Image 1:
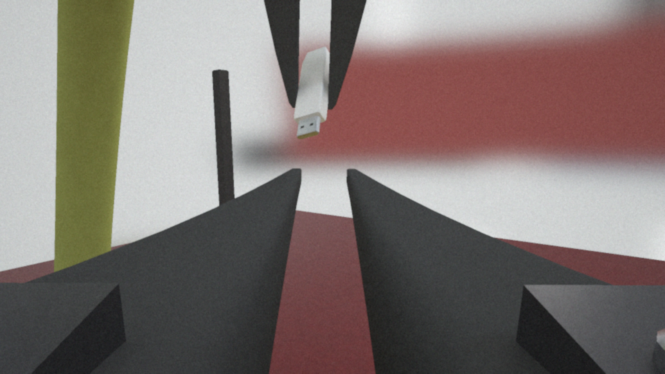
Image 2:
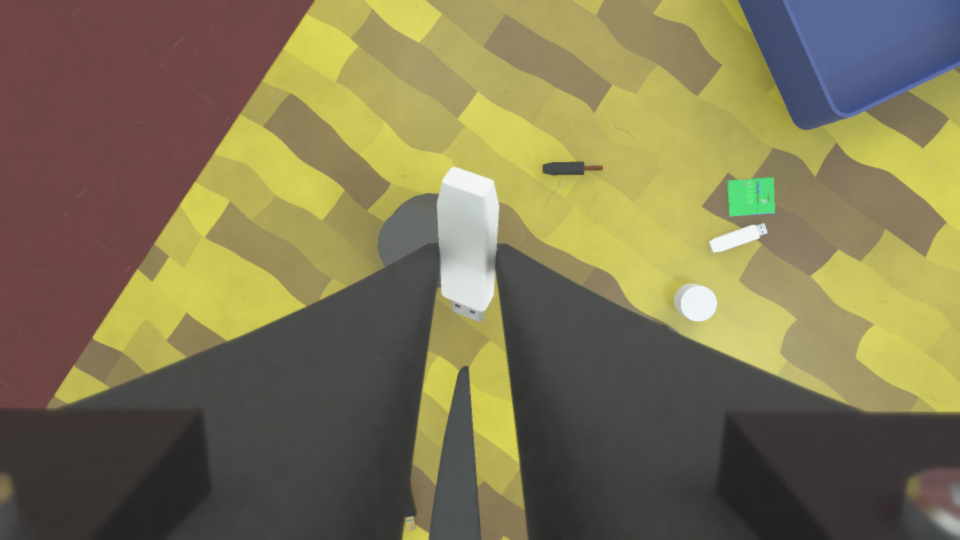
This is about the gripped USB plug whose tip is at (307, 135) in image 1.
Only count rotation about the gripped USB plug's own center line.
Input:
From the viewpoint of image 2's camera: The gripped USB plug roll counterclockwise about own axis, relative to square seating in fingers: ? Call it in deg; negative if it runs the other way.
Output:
-25

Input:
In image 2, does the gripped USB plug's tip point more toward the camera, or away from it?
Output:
away
